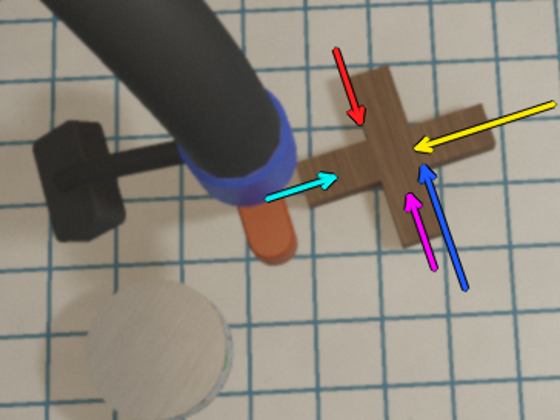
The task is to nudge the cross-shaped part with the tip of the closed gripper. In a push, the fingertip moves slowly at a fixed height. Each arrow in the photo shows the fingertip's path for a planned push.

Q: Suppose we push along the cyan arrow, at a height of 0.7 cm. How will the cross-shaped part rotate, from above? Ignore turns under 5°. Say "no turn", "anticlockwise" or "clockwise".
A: no turn
